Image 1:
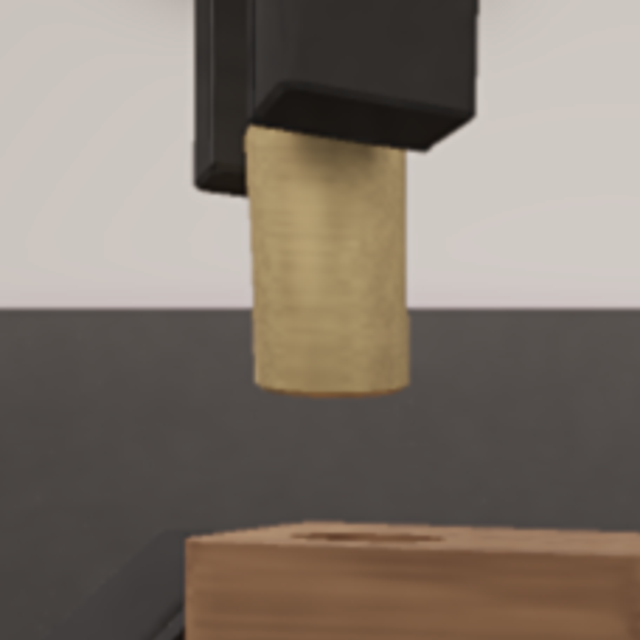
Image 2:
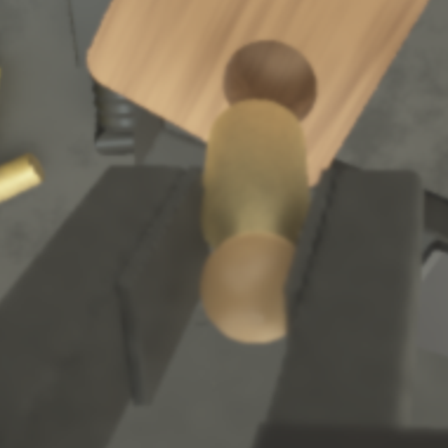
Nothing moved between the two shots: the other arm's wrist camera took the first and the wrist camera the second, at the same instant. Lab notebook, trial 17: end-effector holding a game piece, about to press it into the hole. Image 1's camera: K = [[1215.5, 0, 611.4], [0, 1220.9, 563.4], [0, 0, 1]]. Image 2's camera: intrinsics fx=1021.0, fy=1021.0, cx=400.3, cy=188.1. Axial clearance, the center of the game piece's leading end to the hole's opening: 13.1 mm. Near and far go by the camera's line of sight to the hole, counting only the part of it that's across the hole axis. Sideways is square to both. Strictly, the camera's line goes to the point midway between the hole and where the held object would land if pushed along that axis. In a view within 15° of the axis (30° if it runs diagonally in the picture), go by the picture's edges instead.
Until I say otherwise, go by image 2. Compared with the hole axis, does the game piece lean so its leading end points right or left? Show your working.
Leading end at x=256, y=142
30 mm back along its center line: x=256, y=265
If it were straight, that would be at x=204, y=246
The difference has a component of 55.2 px right
At about 9.28 px/mm, that's 55.2 / 9.28 = 5.9 mm
Its rear end leans asin(5.9 / 30) = 11° that way, so its leading end points left
Answer: left

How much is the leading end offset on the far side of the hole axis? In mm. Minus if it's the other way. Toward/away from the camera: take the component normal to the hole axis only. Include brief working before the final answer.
Image 2: leading end at x=256, y=142, hole at x=270, y=86
Image 1: leading end at x=333, y=387, hole at x=367, y=537
Let g be the gap along the axis, d the offset away from image 2's camera, and s the offset to the right in image 2
s ≈ 1.9 mm
In image 2 it looks 7.4 mm out along the axis: 0.37 g + 0.93 d - 0.02 s = 7.4
In image 1 it looks 13.0 mm out along the axis: 1.0 g + 0.01 d - 0.05 s = 13.0
Solving: g = 13.1 mm, d = 2.8 mm
Answer: 2.8

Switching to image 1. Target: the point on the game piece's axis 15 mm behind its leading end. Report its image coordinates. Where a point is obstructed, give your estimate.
x=328, y=208

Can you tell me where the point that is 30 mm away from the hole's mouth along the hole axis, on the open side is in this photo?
x=373, y=195

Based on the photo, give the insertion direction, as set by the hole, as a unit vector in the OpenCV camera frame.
[-0.03, 1.00, 0.07]

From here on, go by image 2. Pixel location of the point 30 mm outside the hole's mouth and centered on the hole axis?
x=225, y=168

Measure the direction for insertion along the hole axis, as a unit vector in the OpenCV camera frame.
[0.06, -0.41, 0.91]

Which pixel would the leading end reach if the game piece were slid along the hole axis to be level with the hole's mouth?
x=273, y=108

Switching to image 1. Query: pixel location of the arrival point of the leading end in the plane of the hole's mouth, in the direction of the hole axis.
x=331, y=537

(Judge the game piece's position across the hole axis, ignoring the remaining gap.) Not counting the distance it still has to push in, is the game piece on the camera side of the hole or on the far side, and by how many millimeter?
On the camera side, 1.3 mm.

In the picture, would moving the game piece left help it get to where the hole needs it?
No

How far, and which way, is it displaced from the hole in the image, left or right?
3.2 mm left
